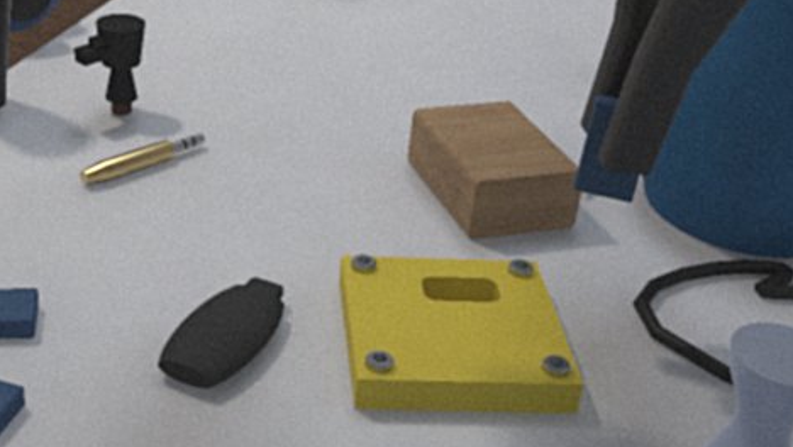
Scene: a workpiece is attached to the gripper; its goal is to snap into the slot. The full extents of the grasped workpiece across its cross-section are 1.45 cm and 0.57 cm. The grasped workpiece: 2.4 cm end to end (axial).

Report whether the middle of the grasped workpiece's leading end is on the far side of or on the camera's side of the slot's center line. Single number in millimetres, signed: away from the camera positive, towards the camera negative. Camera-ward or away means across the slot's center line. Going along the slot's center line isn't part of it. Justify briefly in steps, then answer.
Leading end at [602, 193], slot at [460, 289]
Gap along the axis ≈ 29.9 mm
Pushed straight in, it lands at [580, 293]
Its miss has a component of 19.1 px away from the camera
Scale that way ≈ 2.07 px/mm
Offset = 19.1 / 2.07 = 9.2 mm
Final answer: 9.2

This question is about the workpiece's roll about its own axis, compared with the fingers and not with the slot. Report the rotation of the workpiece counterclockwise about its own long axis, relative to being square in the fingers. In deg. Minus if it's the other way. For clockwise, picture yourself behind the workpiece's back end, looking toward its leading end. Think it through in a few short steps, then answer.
Across its leading end, its midline runs from [575, 187] to [629, 200]
Square in the fingers, that would run from [576, 190] to [628, 197]
So it's rolled about 17° clockwise
Final answer: -17

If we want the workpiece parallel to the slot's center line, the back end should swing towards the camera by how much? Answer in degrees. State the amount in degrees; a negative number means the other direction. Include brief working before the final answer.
If it were straight, the workpiece would be seen about 62° from end-on
It's seen about 72° from end-on
Its back end leans 72 - 62 = 10° away from the camera, so its leading end points towards the camera
Final answer: 10

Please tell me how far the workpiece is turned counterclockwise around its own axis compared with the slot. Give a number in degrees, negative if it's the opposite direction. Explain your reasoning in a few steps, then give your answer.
Across its leading end, its midline runs from [575, 187] to [629, 200]
Matched to the slot, that would run from [576, 190] to [628, 197]
So it's rolled about 17° clockwise
Final answer: -17

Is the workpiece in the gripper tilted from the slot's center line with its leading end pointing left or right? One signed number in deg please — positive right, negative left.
-3
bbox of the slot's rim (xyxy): [419, 276, 502, 302]
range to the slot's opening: 31.9 cm
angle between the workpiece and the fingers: 9 deg
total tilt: 10 deg
